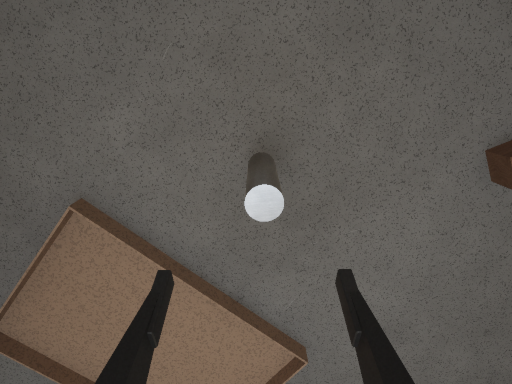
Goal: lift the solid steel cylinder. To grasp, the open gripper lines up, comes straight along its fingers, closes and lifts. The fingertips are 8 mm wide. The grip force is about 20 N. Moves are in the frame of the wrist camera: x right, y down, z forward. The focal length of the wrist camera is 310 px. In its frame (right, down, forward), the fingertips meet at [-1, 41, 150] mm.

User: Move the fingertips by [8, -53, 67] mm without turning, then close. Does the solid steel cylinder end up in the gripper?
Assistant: Yes

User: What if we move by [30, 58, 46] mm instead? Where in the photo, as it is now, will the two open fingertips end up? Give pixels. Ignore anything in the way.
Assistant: [239, 348] and [364, 347]

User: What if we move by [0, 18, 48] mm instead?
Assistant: [193, 284] and [316, 283]

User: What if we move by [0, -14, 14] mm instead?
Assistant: [180, 243] and [329, 243]

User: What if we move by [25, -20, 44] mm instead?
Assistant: [232, 225] and [358, 225]

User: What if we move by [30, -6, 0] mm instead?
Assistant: [234, 264] and [397, 263]

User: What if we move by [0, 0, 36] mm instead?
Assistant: [189, 260] and [320, 259]

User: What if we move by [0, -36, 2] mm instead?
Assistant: [174, 201] and [334, 201]

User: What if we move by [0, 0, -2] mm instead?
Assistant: [172, 278] and [337, 277]
